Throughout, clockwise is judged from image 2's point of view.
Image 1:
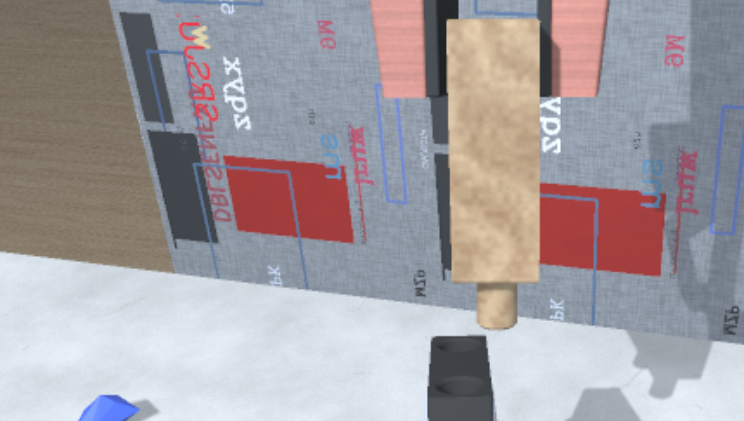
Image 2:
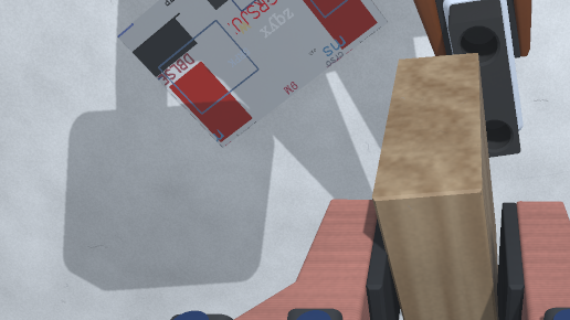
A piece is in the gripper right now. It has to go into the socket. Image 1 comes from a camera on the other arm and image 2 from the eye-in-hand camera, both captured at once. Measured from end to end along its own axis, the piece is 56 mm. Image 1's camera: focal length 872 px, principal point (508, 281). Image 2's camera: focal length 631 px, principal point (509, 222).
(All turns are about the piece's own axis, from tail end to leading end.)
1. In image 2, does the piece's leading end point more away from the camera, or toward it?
away

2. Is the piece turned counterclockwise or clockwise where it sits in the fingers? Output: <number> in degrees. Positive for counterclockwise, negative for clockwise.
7

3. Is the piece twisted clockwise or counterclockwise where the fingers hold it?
counterclockwise
